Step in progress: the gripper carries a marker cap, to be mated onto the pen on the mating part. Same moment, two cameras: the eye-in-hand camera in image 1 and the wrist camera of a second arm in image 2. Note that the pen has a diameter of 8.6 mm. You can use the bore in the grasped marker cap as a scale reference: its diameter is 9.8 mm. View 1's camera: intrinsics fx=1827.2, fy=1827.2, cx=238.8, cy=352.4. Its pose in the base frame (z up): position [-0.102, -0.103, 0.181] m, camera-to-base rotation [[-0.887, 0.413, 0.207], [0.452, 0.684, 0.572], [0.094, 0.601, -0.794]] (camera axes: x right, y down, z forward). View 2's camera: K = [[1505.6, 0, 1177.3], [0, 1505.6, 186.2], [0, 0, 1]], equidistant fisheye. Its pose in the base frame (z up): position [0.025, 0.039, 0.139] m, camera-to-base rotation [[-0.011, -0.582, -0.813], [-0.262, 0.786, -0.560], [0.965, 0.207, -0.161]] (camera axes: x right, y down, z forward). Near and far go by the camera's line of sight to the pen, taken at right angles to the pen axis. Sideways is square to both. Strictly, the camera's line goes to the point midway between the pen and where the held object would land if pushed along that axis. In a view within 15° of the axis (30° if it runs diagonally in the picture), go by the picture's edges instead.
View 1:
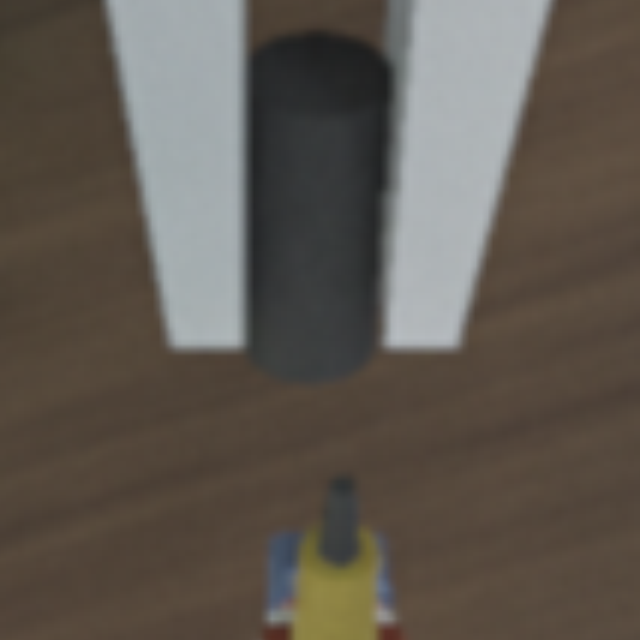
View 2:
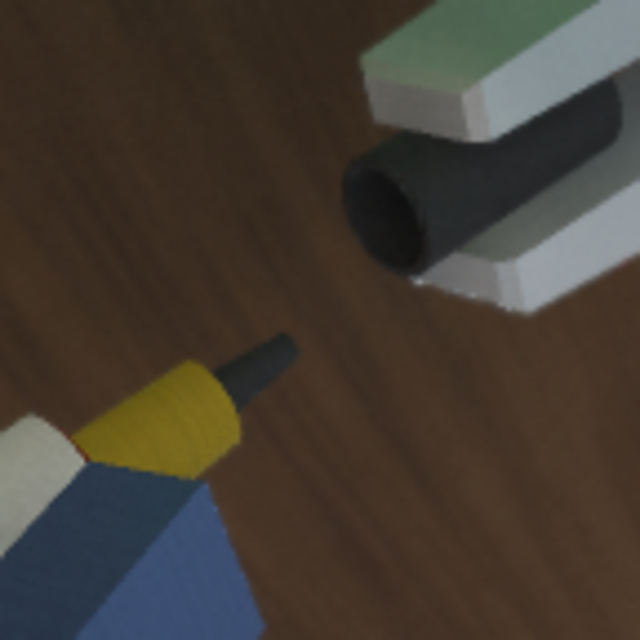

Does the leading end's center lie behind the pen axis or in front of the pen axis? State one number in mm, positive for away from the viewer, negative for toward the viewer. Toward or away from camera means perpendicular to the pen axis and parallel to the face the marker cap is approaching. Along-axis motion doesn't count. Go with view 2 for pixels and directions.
0.6
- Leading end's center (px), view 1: [308, 340]
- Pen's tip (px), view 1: [342, 484]
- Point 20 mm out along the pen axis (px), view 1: [351, 324]
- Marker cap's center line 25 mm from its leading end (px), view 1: [316, 107]
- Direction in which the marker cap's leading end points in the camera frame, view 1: [0.00, 0.74, 0.68]
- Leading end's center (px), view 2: [384, 219]
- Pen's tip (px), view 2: [289, 346]
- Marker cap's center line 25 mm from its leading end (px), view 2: [557, 110]
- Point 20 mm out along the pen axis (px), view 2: [444, 238]
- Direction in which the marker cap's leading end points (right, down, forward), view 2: [-0.33, 0.42, -0.84]
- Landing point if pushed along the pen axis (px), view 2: [258, 302]
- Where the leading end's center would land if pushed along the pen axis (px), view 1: [304, 463]
